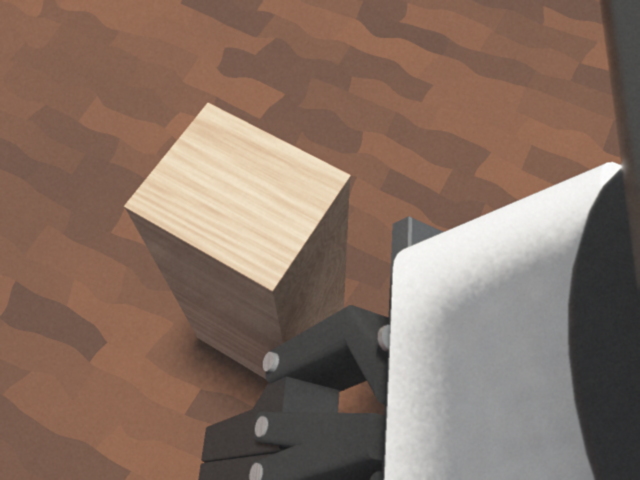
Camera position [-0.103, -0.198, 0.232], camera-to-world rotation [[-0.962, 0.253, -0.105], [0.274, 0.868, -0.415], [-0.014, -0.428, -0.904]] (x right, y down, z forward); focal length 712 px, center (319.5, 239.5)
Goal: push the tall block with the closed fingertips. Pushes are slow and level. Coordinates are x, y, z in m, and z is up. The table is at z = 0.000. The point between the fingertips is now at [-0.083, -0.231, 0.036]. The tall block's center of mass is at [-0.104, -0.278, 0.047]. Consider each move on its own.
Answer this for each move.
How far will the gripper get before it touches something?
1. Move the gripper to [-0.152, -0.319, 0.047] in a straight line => About 0.004 m
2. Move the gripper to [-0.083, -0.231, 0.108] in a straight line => All the way
